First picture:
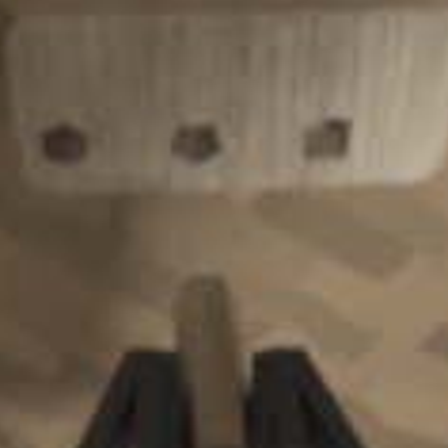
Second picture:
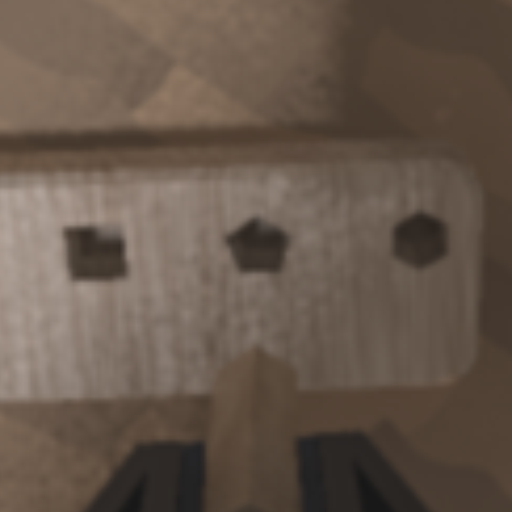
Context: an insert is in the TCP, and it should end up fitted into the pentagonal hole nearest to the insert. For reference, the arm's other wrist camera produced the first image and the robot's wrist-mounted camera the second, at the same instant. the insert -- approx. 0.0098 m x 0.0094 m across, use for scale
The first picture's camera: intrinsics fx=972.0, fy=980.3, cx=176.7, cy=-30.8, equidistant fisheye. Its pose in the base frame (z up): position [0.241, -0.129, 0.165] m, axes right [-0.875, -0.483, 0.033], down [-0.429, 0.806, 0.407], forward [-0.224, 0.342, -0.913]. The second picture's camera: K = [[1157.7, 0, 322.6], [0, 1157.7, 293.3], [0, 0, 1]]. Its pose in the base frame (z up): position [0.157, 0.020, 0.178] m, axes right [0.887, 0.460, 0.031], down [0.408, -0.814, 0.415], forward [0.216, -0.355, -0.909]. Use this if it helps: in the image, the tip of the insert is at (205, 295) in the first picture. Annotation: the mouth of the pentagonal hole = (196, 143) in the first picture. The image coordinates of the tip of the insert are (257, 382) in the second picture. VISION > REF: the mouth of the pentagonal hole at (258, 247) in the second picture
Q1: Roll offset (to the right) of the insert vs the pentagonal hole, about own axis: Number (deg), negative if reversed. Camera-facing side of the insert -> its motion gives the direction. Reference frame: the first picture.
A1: 0

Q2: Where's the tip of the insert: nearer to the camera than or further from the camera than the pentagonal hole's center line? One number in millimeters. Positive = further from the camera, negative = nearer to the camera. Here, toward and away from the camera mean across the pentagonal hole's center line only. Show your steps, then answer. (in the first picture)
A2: The first picture: tip at (205, 295), pentagonal hole at (196, 143)
The second picture: tip at (257, 382), pentagonal hole at (258, 247)
Let g be the gap along the axis, d the offset away from the first picture's camera, and s the offset to the right in the first picture
s ≈ -0.7 mm
In the first picture it looks 23.5 mm out along the axis: 0.56 g + 0.83 d = 23.5
In the second picture it looks 16.4 mm out along the axis: 0.38 g - 0.91 d + 0.16 s = 16.4
Solving: g = 42.5 mm, d = -0.4 mm
=> -0.4

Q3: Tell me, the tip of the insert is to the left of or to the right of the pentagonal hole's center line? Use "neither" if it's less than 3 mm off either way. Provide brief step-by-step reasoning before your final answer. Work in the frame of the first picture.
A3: Tip at (205, 295), pentagonal hole at (196, 143)
Gap along the axis ≈ 42.4 mm
Pushed straight in, it lands at (192, 141)
Its miss has a component of 3.6 px to the left
Scale that way ≈ 5.29 px/mm
Offset = 3.6 / 5.29 = 0.7 mm
=> neither

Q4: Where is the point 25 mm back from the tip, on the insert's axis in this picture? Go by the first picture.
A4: (215, 420)

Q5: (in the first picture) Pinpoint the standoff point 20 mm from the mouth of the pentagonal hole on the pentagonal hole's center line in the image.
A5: (202, 208)

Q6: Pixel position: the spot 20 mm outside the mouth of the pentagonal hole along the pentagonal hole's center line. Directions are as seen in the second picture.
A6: (255, 301)

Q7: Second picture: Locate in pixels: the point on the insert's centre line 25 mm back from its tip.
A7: (252, 502)

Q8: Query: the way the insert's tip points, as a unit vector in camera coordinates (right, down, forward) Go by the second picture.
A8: [-0.03, -0.41, 0.91]

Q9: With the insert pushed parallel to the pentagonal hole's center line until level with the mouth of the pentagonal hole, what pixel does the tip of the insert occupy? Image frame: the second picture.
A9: (263, 249)
